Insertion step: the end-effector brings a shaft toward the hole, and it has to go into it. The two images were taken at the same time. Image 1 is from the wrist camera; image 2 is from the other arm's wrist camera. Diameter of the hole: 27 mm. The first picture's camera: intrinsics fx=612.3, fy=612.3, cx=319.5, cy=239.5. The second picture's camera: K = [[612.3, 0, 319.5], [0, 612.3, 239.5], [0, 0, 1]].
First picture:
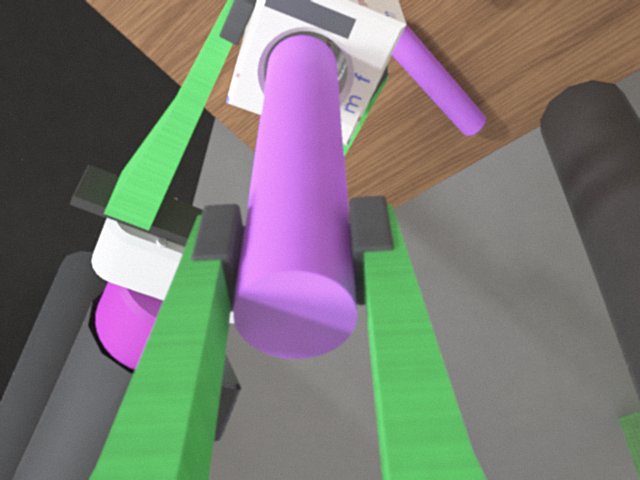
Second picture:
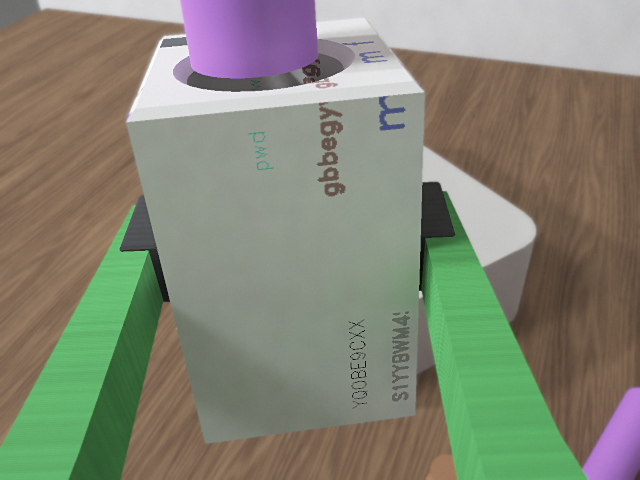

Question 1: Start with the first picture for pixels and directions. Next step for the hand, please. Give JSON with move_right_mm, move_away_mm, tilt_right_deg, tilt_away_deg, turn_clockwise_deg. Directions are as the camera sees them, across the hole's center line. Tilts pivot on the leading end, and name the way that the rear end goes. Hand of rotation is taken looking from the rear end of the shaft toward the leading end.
{"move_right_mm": 1.0, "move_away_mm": 1.8, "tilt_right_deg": 0, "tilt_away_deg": 0, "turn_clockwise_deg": 0}
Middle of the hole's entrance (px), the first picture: (305, 75)
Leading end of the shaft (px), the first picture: (302, 69)
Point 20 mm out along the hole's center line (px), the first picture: (304, 102)
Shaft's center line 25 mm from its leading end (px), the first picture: (301, 105)
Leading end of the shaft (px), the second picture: (255, 58)
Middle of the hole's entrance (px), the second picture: (264, 61)
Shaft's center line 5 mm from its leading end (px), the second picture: (251, 28)
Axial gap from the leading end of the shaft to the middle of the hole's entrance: 0 mm
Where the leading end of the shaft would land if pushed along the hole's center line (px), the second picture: (255, 59)
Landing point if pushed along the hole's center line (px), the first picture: (302, 69)
